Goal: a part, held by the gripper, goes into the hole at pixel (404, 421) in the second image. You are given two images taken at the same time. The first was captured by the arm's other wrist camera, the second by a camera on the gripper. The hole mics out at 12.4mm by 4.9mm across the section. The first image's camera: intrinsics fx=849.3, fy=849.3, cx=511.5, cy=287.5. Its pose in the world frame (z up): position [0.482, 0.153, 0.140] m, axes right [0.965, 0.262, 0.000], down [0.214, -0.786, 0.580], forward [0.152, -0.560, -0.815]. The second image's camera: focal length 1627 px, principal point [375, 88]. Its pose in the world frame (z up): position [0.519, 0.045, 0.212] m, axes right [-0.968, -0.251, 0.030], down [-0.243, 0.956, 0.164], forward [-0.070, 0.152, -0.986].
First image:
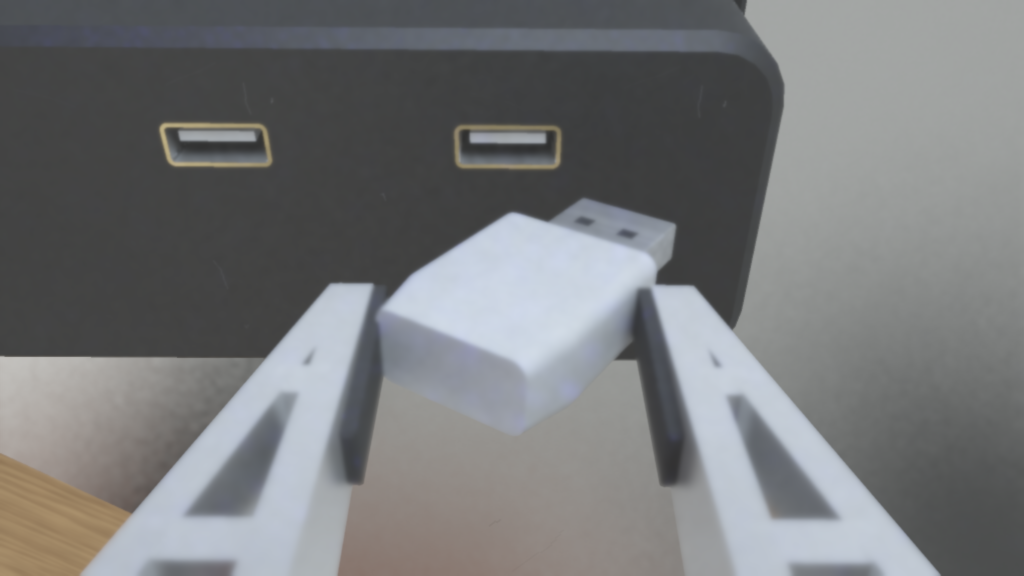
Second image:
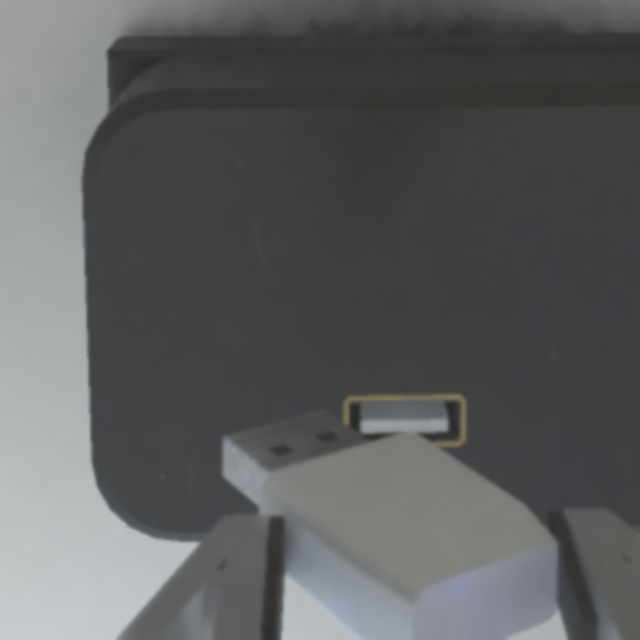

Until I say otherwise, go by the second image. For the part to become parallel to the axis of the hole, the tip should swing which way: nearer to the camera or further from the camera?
further

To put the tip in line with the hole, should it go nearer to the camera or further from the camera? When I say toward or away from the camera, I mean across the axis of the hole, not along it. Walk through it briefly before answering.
The second image: tip at [273, 441], hole at [404, 421]
The first image: tip at [626, 227], hole at [507, 147]
Let g be the gap along the axis, d the offset away from the second image's camera, and s the offset to the right in the second image
s ≈ -13.8 mm
In the second image it looks 0.3 mm out along the axis: 0.36 g + 0.93 d + 0.1 s = 0.3
In the first image it looks 9.1 mm out along the axis: 0.44 g - 0.9 d + 0.02 s = 9.1
Solving: g = 14.0 mm, d = -3.6 mm
=> further

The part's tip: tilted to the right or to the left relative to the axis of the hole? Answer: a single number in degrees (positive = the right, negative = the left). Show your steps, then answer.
Tip at [273, 441]
30 mm back along its center line: [453, 578]
If it were straight, that would be at [262, 578]
The difference has a component of 191.3 px to the right
At about 11.81 px/mm, that's 191.3 / 11.81 = 16.2 mm
Its tail end leans asin(16.2 / 30) = 33° that way, so its tip points to the left
=> -33
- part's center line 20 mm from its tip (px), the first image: [537, 299]
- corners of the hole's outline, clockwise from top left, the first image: [458, 128], [557, 129], [555, 164], [459, 164]
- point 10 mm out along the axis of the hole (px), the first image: [507, 184]
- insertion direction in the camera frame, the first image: [0.00, -0.58, 0.81]
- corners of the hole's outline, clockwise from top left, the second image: [348, 400], [461, 398], [461, 441], [348, 443]
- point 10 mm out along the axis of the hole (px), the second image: [409, 456]
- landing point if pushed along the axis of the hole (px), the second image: [277, 393]
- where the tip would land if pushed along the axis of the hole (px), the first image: [614, 171]
